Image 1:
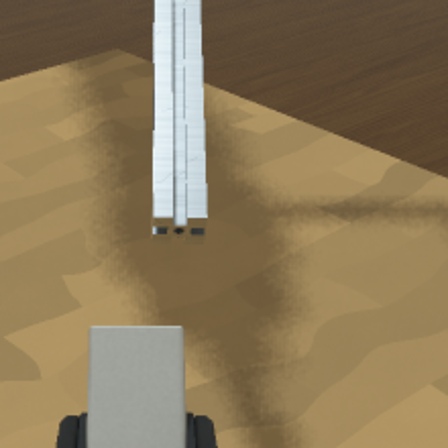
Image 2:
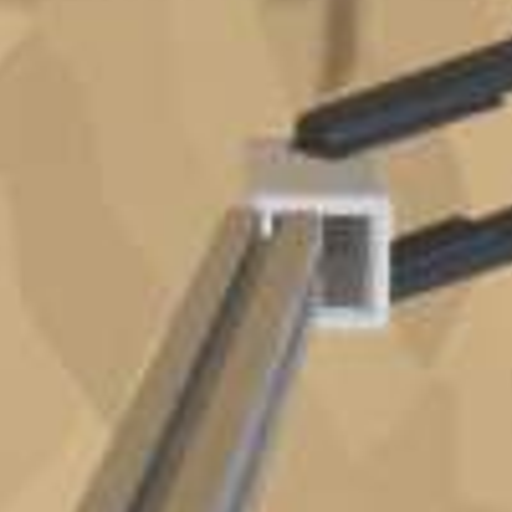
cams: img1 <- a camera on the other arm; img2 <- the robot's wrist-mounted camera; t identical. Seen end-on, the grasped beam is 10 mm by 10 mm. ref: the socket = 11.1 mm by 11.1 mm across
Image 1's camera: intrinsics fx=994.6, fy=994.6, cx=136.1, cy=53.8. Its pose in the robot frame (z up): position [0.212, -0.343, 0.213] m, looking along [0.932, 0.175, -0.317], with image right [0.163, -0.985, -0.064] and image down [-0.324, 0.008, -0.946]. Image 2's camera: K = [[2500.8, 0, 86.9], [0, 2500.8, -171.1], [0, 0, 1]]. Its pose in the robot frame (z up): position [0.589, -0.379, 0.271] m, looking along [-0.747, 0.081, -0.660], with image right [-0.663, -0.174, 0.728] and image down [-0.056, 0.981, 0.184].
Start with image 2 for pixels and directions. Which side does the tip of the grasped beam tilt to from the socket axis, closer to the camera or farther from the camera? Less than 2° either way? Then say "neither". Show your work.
Tip at (275, 255)
50 mm back along its center line: (202, 432)
If it were straight, that would be at (314, 448)
The difference has a component of 35.7 px closer to the camera
At about 11.19 px/mm, that's 35.7 / 11.19 = 3.2 mm
Its rear end leans asin(3.2 / 50) = 4° that way, so its tip points farther from the camera
Answer: Farther
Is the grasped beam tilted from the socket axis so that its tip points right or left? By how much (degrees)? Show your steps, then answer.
Tip at (275, 255)
50 mm back along its center line: (202, 432)
If it were straight, that would be at (314, 448)
The difference has a component of 105.8 px left
At about 11.79 px/mm, that's 105.8 / 11.79 = 9.0 mm
Its rear end leans asin(9.0 / 50) = 10° that way, so its tip points right
Answer: 10° right
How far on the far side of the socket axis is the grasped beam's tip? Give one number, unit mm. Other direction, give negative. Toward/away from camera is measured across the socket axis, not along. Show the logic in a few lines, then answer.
Image 2: tip at (275, 255), socket at (319, 263)
Image 1: tip at (179, 230), socket at (136, 336)
Let g be the gap along the axis, d the offset away from image 2's camera, and s the offset to the right in image 2
s ≈ -4.5 mm
In image 2 it looks -1.9 mm out along the axis: 0.34 g + 0.94 d + 0.02 s = -1.9
In image 1 it looks 19.2 mm out along the axis: 0.97 g + 0.06 d + 0.22 s = 19.2
Solving: g = 21.4 mm, d = -9.7 mm
Answer: -9.7
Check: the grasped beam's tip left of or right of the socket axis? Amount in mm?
4.5 mm left
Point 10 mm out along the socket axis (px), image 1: (136, 279)
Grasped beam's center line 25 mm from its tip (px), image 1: (177, 123)
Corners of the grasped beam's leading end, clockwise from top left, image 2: (228, 206), (323, 211), (322, 304), (227, 298)
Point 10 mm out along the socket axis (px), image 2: (327, 293)
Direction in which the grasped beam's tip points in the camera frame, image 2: [0.20, -0.14, 0.97]
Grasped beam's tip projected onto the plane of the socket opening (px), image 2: (262, 193)
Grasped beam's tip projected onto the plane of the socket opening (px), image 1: (181, 344)
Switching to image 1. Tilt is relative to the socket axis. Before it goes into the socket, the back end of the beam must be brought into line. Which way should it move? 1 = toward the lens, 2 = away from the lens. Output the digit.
1
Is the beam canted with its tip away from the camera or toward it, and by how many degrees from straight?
Tip toward the camera, 11°
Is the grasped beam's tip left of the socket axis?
No
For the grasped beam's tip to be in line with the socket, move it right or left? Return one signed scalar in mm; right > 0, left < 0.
-7.9
